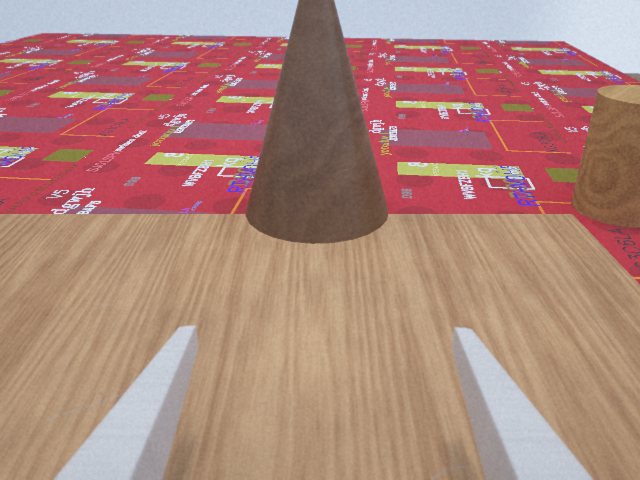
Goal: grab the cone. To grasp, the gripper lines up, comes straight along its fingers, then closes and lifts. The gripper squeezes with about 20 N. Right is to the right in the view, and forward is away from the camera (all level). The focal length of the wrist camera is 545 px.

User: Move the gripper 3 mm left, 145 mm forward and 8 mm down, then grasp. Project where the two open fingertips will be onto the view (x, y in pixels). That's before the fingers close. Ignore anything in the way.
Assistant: (249, 171) and (385, 171)

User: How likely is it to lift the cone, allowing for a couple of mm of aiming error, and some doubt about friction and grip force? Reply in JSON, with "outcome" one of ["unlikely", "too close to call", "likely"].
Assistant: {"outcome": "too close to call"}

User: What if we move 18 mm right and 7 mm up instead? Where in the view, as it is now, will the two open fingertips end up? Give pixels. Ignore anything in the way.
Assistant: (260, 315) and (522, 316)

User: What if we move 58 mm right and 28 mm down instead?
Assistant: (402, 411) and (637, 413)
